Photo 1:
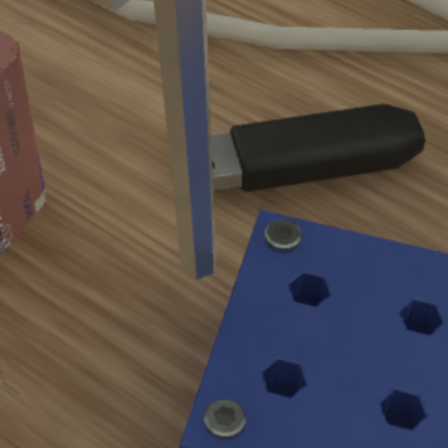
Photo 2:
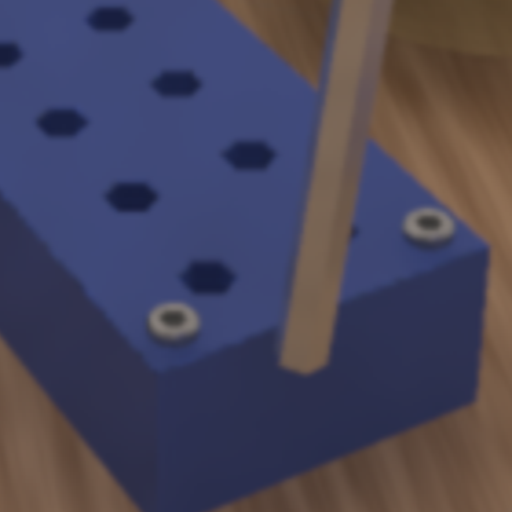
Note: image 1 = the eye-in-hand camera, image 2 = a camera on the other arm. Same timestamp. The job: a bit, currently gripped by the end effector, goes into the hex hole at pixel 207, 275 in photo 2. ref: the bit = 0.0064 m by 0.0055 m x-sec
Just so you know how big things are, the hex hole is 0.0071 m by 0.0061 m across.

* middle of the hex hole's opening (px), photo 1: (309, 288)
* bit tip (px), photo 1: (198, 264)
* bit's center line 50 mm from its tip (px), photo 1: (185, 70)
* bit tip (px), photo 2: (299, 359)
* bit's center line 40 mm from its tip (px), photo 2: (351, 65)
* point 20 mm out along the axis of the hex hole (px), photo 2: (208, 143)
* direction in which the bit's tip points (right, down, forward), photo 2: [-0.09, 0.86, 0.50]
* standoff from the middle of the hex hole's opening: 1 mm
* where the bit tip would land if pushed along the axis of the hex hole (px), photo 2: (299, 362)
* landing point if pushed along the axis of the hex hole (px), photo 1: (198, 266)
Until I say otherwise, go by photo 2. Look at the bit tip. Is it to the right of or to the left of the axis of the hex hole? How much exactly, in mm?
right, 11 mm
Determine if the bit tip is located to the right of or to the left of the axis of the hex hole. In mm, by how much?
right, 11 mm
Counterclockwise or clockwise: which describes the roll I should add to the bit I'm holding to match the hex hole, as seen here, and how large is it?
Counterclockwise, 20°.
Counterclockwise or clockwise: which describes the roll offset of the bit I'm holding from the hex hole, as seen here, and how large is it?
Clockwise, 20°.
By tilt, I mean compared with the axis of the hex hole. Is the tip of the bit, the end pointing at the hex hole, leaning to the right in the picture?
No
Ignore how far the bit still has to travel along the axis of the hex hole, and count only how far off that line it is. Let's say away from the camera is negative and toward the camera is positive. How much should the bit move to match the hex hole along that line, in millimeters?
-15 mm
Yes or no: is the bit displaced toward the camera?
Yes
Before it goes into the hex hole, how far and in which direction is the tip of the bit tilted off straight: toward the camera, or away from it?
4° toward the camera
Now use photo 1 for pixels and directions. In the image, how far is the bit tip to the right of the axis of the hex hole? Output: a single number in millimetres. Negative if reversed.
-19
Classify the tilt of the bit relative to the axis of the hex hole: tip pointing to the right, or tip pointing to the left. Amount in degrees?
right, 2 degrees
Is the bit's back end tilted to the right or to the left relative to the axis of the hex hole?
left
